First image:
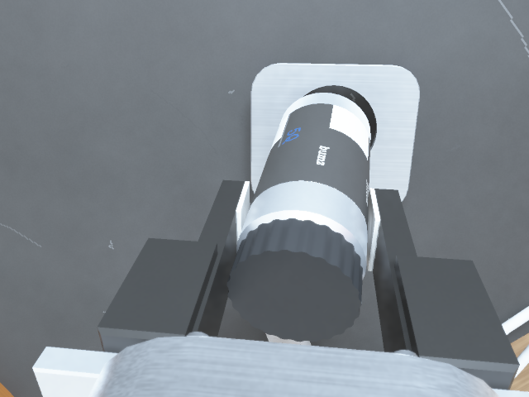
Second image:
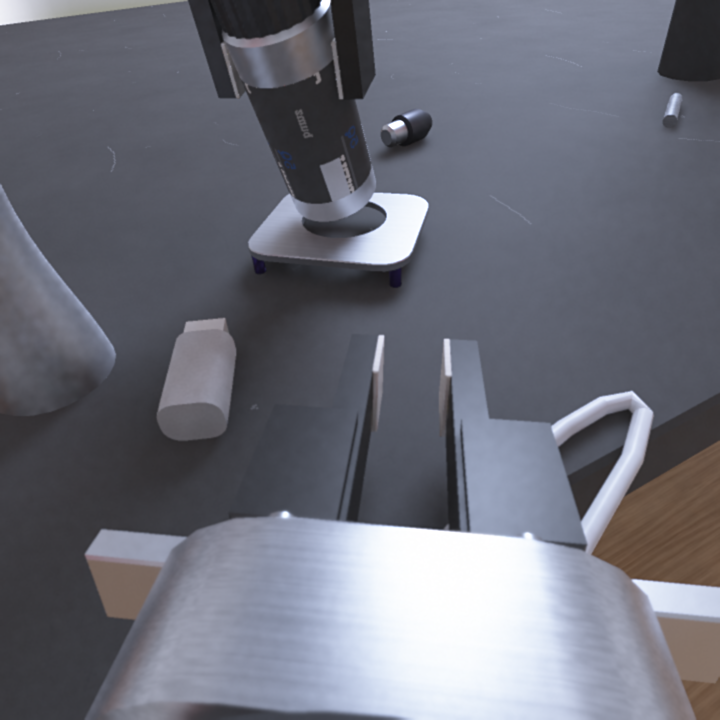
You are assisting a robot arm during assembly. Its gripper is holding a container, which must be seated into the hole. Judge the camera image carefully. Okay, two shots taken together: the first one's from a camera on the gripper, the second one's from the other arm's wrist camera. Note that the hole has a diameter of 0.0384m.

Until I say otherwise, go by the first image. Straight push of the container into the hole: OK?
No. Tilt the container's back end 6.1 degrees right and 17.6 degrees toward the top of the picture, pivoting on its leading end. Shift the container 3.4 mm right and 1.1 mm toward the bottom of the picture. Then push it straight in.
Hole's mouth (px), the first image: (331, 130)
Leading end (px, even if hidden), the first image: (324, 132)
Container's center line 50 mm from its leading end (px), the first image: (310, 206)
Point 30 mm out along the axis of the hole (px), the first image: (335, 146)
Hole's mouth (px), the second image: (344, 217)
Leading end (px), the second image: (335, 194)
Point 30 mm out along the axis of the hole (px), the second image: (338, 150)
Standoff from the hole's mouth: 10.0 mm
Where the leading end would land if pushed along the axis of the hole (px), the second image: (337, 215)
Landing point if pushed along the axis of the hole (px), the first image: (323, 128)
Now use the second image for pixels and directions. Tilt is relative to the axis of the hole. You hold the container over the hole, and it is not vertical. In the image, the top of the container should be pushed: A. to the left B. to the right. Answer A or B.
B
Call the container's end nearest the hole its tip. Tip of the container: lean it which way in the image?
Left
